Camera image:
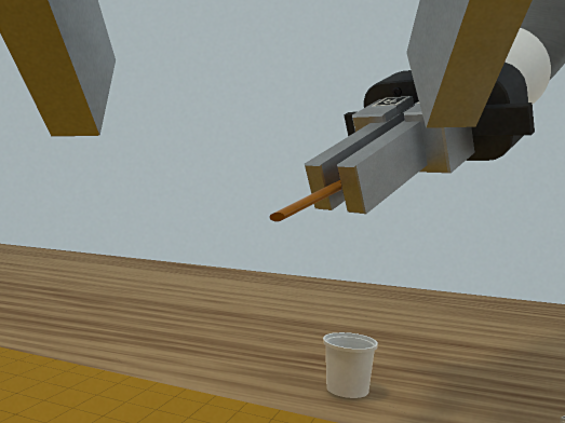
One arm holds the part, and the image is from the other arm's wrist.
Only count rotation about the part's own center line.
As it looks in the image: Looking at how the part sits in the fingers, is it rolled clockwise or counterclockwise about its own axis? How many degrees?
12 deg counterclockwise

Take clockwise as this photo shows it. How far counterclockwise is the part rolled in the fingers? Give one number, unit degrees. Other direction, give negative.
12
